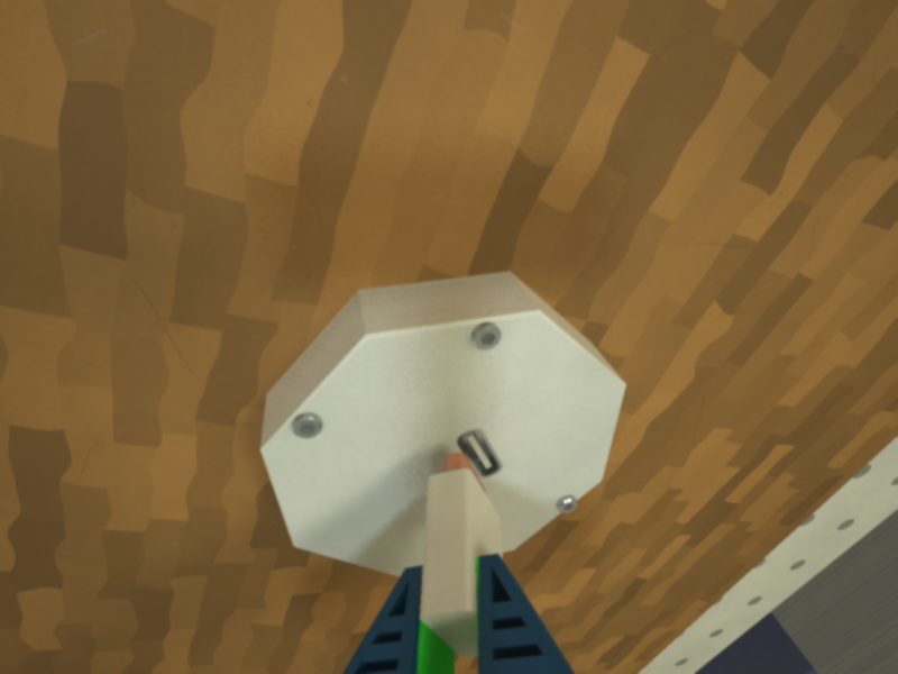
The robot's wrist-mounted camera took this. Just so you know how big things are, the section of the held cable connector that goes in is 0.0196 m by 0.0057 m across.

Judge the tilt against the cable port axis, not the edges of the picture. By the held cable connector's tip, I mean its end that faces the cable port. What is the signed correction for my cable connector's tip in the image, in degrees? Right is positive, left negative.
-16°

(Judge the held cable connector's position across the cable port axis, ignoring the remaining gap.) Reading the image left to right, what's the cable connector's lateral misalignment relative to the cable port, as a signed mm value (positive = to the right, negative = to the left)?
-6 mm

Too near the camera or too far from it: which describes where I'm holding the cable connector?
Too near the camera.

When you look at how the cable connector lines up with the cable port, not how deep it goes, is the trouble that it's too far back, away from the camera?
No

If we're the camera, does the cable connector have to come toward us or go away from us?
away from us

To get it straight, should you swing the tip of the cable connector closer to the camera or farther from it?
farther

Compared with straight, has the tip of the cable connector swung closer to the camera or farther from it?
closer

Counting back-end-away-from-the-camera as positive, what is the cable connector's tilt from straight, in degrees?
2 degrees
